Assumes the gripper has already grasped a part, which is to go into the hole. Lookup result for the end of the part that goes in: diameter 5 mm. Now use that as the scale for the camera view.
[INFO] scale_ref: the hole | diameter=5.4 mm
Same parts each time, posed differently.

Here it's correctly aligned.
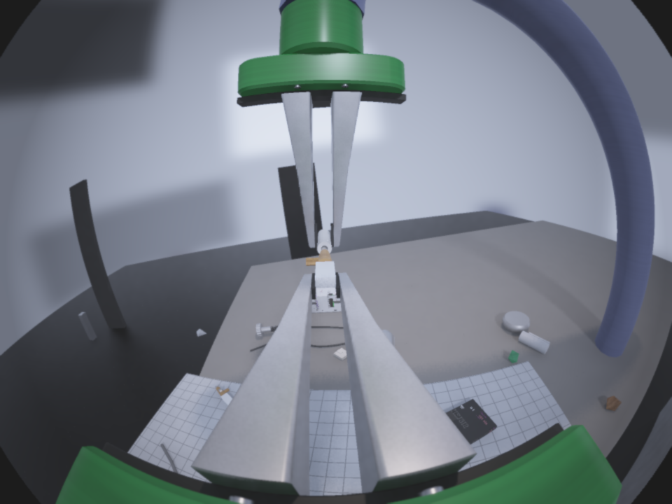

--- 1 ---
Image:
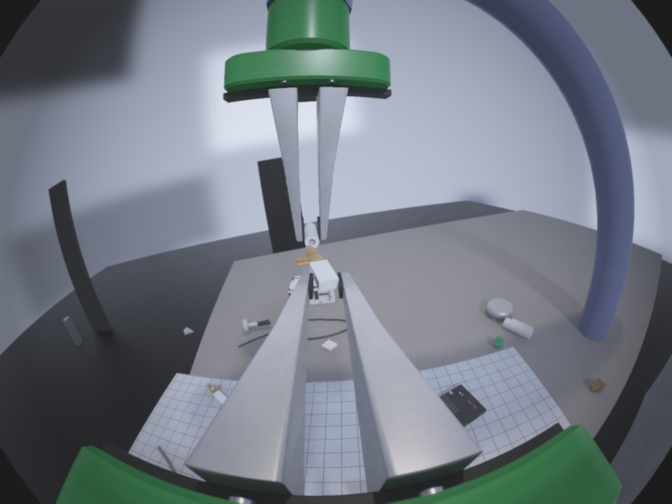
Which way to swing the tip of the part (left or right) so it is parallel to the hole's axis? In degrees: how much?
right, 11°
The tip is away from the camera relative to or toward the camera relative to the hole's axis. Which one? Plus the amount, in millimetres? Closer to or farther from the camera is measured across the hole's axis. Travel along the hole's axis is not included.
toward, 0.5 mm
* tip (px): [308, 247]

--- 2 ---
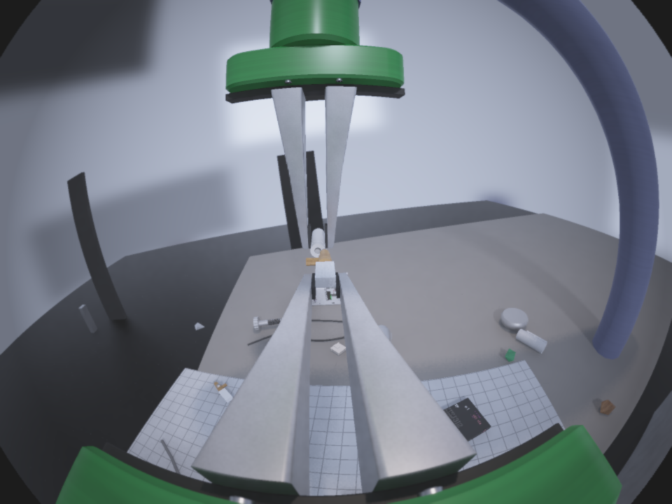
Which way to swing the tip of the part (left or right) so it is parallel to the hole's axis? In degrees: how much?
0°
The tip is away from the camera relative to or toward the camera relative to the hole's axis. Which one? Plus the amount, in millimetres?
away, 0.2 mm
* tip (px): [324, 251]

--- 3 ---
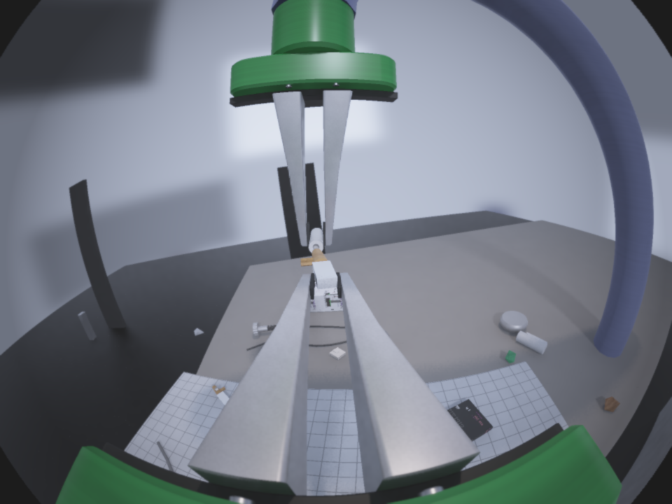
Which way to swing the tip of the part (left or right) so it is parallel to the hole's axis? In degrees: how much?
right, 9°
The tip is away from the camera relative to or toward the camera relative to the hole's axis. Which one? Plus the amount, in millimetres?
toward, 0.1 mm
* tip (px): [315, 250]

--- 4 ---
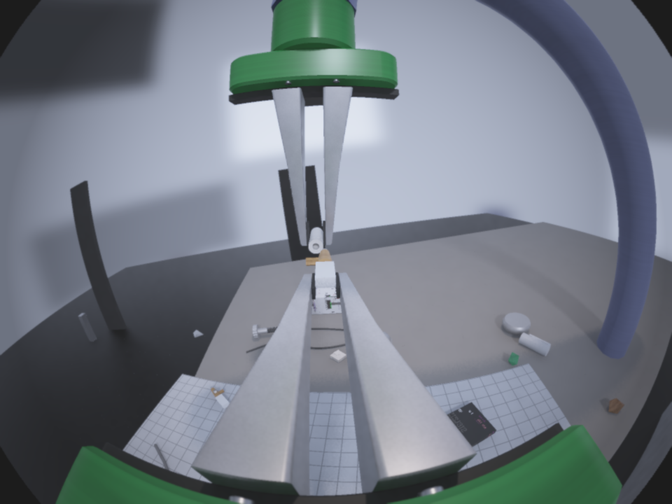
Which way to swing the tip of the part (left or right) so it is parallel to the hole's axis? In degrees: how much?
0°
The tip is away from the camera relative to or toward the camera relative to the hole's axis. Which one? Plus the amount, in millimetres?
away, 2.7 mm
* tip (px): [324, 251]

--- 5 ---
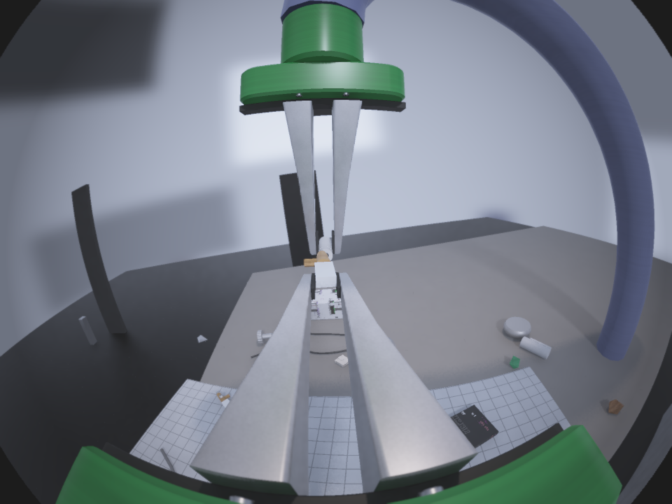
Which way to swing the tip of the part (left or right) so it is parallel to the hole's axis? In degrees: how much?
right, 3°
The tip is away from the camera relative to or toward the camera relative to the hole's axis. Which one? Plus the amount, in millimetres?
toward, 4.4 mm
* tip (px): [321, 252]

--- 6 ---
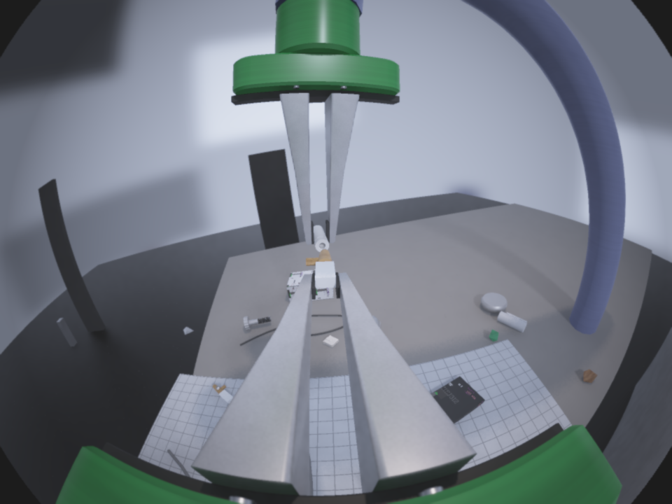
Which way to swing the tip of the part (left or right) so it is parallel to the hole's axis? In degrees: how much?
left, 6°
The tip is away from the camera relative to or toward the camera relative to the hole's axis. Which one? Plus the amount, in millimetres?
toward, 1.3 mm
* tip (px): [324, 251]

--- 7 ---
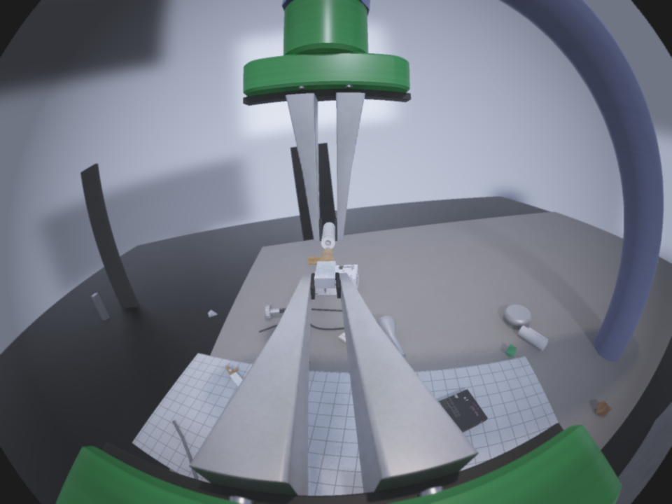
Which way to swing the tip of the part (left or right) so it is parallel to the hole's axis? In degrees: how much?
left, 1°
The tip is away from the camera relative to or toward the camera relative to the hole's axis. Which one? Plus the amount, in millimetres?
toward, 2.3 mm
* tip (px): [328, 250]
